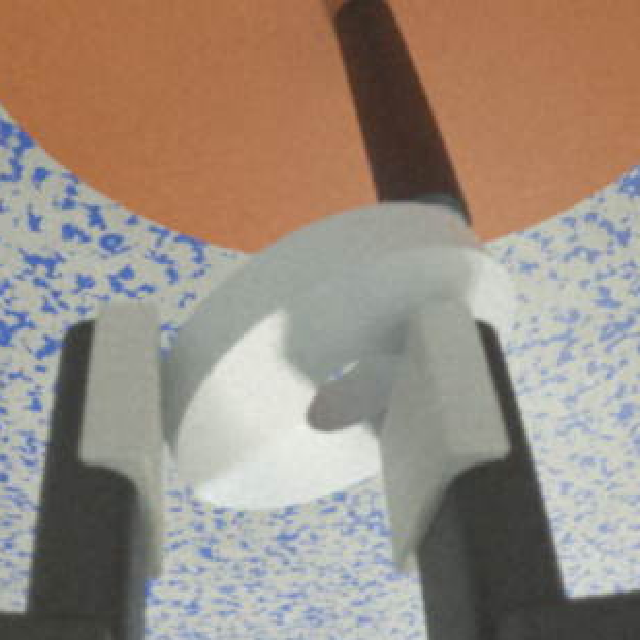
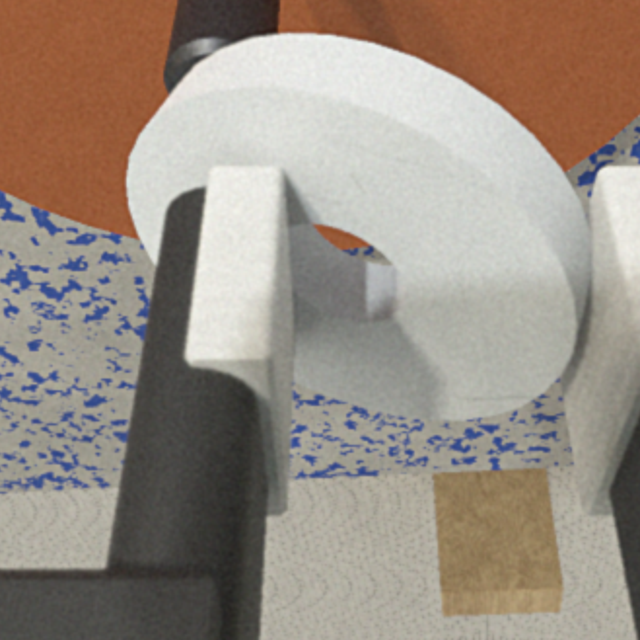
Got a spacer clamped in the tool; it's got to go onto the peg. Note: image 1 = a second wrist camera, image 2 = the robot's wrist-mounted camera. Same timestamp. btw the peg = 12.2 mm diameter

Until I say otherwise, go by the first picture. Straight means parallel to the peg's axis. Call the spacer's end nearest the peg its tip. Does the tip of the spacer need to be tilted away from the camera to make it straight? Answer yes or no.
yes
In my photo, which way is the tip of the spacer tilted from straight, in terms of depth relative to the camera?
Toward the camera
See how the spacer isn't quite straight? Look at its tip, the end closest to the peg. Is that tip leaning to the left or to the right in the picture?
Left
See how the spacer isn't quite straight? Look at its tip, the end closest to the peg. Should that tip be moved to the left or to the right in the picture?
Right
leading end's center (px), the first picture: [328, 349]
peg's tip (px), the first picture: [430, 233]
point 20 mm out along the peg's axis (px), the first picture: [461, 346]
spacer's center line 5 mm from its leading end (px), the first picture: [347, 380]
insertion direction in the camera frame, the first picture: [0.00, -0.72, 0.69]
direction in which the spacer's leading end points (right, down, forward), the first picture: [-0.37, -0.67, 0.64]
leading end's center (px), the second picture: [366, 218]
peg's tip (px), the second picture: [218, 88]
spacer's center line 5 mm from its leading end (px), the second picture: [346, 256]
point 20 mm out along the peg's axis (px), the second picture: [199, 228]
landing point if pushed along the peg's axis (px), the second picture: [363, 81]
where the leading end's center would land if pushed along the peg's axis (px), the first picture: [313, 237]
